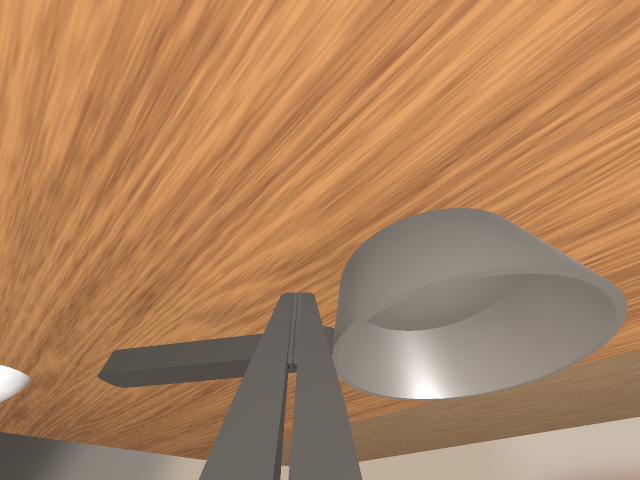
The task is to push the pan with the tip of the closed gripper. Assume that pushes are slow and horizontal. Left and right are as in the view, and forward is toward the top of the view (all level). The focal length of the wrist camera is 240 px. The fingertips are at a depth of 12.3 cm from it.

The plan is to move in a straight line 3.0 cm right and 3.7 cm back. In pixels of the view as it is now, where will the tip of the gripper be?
(350, 332)

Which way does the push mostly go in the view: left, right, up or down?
right

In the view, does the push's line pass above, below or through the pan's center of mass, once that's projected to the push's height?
Below it

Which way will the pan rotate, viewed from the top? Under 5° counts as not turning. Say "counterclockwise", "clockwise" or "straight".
counterclockwise

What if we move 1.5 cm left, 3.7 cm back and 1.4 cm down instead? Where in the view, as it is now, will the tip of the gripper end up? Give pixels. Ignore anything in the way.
(280, 313)
